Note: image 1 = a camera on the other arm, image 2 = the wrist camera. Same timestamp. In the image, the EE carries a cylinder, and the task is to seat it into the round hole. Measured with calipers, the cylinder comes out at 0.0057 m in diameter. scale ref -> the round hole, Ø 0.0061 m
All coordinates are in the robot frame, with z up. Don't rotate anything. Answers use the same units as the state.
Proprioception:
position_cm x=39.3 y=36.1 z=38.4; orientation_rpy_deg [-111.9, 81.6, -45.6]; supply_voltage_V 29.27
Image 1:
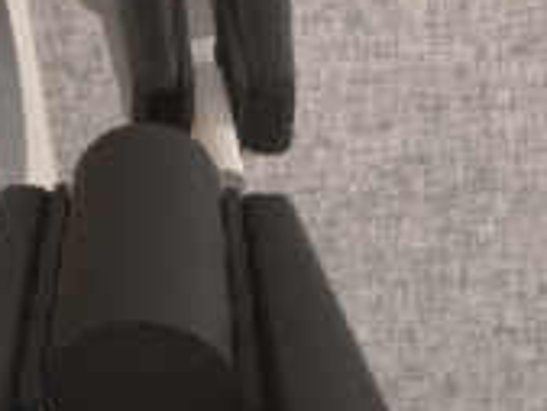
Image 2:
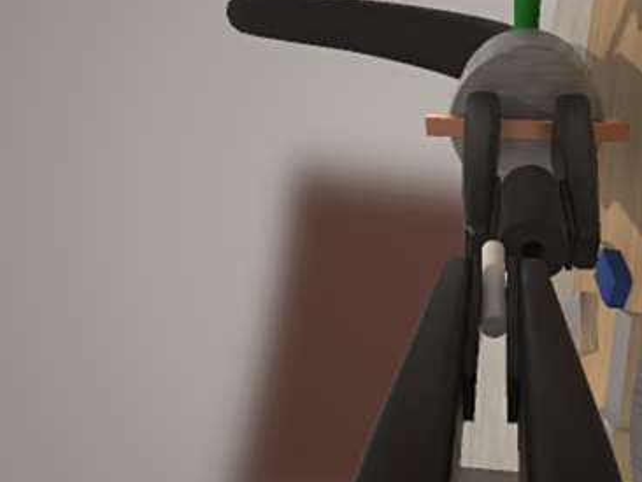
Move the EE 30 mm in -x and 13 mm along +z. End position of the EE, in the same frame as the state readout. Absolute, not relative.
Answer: x=36.3 y=36.1 z=39.7
